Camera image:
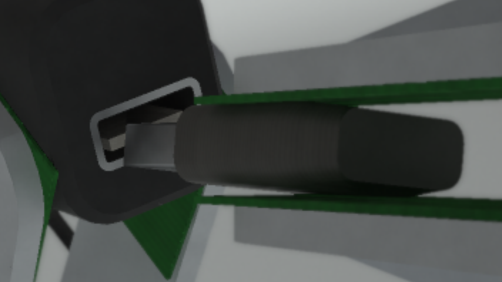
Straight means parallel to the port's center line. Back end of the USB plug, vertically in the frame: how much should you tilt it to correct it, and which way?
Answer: 8°, down
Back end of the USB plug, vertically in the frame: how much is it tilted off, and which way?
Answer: 8°, up
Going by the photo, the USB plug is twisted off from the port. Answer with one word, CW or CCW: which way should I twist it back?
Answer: CCW
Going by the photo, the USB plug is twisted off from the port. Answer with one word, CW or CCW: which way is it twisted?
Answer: CW
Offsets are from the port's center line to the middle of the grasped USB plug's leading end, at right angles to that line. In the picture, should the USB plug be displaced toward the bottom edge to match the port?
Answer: No
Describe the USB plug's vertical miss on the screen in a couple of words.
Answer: Too far down
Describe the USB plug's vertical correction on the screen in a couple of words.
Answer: Move it up
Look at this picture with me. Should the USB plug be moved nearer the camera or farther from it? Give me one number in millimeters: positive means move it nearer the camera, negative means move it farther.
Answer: +1.3 mm
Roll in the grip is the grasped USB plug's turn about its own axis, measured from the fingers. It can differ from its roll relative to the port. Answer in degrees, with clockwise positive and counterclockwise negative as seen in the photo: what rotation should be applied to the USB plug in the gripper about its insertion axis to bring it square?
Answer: -6°
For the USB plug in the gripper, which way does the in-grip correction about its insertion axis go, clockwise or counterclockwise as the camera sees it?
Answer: counterclockwise
